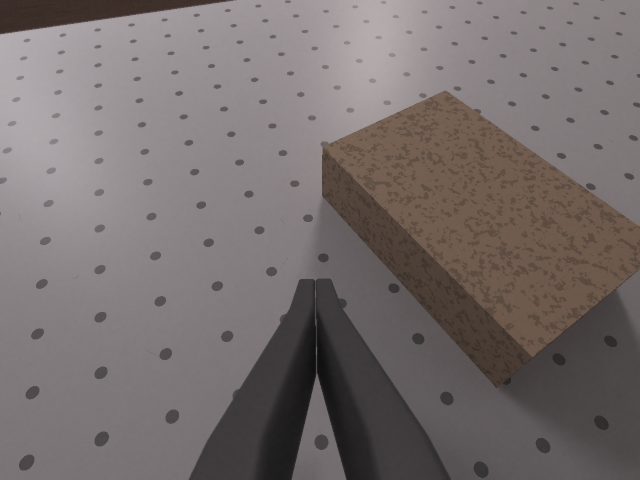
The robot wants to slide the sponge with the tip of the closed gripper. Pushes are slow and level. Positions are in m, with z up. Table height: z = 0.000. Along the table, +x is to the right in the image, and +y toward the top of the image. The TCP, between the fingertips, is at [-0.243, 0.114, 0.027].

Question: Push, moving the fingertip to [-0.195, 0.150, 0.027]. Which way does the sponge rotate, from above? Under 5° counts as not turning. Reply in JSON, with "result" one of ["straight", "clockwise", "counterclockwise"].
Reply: {"result": "straight"}

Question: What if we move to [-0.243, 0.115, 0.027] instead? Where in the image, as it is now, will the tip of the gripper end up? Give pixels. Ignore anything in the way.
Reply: [315, 310]

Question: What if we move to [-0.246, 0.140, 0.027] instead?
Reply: [306, 246]

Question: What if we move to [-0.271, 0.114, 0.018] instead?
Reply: [233, 323]

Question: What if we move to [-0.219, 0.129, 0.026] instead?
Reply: [384, 272]

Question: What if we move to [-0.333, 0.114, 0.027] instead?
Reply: [37, 311]

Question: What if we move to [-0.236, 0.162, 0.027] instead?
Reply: [334, 201]
